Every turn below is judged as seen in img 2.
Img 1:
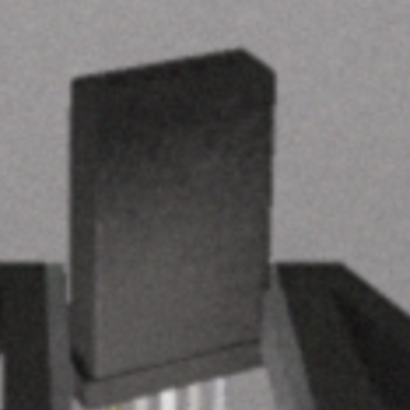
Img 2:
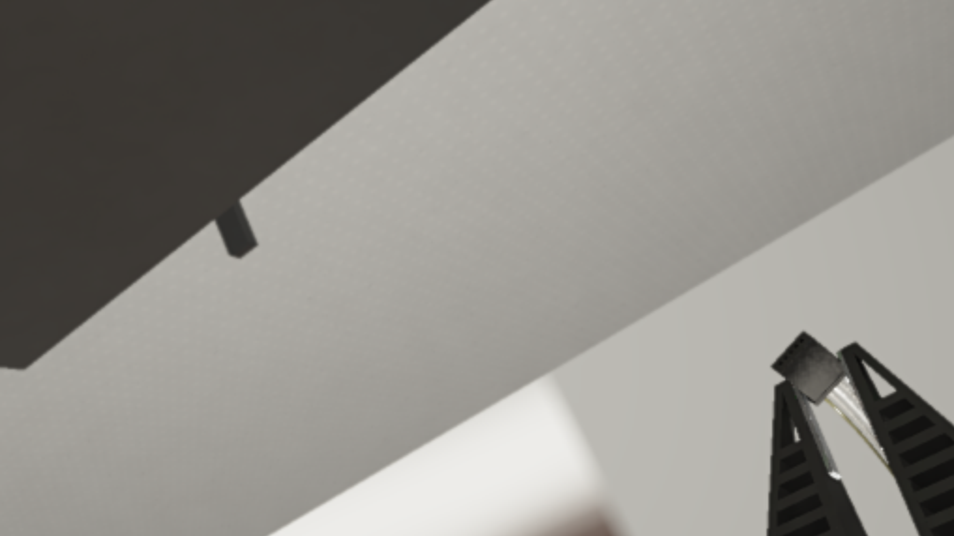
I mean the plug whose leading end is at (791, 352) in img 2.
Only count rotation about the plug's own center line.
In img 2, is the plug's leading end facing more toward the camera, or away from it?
toward
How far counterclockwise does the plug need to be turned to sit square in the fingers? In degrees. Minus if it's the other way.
-23
